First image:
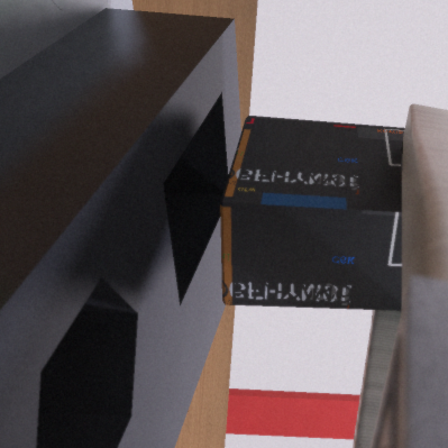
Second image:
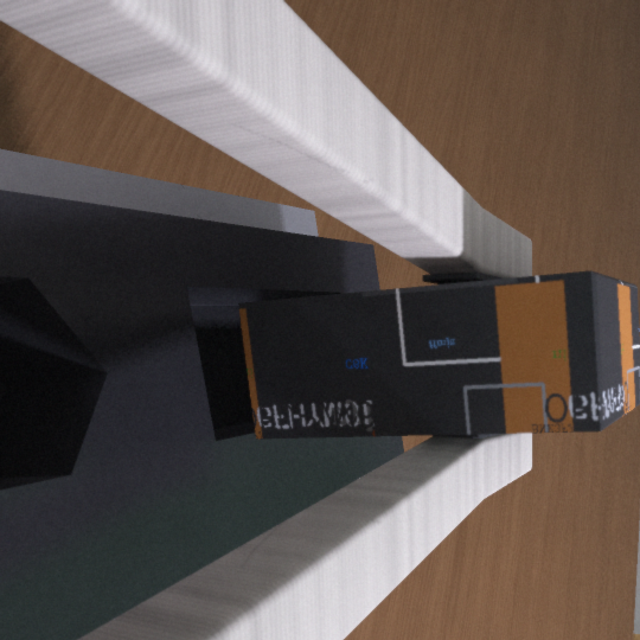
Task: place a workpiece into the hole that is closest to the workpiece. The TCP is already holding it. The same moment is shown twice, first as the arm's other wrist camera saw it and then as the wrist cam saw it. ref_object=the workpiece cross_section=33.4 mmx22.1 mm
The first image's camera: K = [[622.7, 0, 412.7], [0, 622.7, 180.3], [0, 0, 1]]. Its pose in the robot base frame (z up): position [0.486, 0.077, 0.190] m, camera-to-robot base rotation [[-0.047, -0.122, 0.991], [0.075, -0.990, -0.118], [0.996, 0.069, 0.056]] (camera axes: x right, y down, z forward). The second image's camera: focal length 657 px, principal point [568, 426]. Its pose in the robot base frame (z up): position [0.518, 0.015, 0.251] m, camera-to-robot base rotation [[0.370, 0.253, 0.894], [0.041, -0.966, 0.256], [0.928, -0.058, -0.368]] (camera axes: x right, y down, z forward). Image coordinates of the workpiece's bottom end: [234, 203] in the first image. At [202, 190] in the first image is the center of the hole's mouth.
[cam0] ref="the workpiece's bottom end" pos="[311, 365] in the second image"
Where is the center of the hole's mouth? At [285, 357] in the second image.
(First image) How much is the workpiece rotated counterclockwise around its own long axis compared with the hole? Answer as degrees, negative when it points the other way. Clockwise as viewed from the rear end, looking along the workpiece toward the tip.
-1
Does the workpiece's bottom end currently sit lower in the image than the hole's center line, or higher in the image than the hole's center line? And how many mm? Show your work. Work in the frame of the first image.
Tip at [234, 203], hole at [202, 190]
Gap along the axis ≈ 6.1 mm
Pushed straight in, it lands at [203, 201]
Its miss has a component of 10.2 px down in the image
Scale that way ≈ 5.19 px/mm
Offset = 10.2 / 5.19 = 2.0 mm
Final answer: Lower, 2.0 mm
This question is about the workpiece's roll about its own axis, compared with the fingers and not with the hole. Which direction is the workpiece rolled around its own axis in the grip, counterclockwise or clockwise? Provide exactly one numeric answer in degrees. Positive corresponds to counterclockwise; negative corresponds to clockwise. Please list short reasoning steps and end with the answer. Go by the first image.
Across its tip, its midline runs from [234, 155] to [235, 246]
Square in the fingers, that would run from [234, 154] to [234, 248]
So it's rolled about 3° counterclockwise
Final answer: 3
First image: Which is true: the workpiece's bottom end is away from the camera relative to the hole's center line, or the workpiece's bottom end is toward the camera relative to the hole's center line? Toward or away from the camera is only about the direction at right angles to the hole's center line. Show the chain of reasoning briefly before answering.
The first image: tip at [234, 203], hole at [202, 190]
The second image: tip at [311, 365], hole at [285, 357]
Let g be the gap along the axis, d the offset away from the first image's camera, and s the offset downward in the first image
s ≈ 2.0 mm
In the first image it looks 6.1 mm out along the axis: 0.96 g + 0.26 d = 6.1
In the second image it looks 2.1 mm across the axis (down is positive): 0.57 d + 0.82 s = 2.1
Solving: g = 6.1 mm, d = 0.8 mm
Final answer: Away
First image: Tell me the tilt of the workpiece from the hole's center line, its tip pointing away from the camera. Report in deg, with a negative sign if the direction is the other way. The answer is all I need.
-6
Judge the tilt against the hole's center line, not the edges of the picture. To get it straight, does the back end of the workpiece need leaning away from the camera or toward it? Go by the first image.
Toward the camera
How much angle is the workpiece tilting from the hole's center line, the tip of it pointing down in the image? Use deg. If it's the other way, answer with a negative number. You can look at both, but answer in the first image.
0
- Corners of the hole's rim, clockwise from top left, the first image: [222, 91], [229, 195], [180, 306], [163, 183]
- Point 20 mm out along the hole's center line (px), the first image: [307, 197]
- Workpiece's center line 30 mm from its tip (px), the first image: [388, 212]
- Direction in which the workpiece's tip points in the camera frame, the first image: [-0.99, -0.07, -0.16]
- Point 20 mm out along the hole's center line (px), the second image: [371, 346]
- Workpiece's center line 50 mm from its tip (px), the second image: [567, 351]
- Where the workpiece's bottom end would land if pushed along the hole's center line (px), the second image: [286, 368]
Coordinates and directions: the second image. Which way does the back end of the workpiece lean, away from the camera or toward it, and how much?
Away from the camera, 5 degrees.
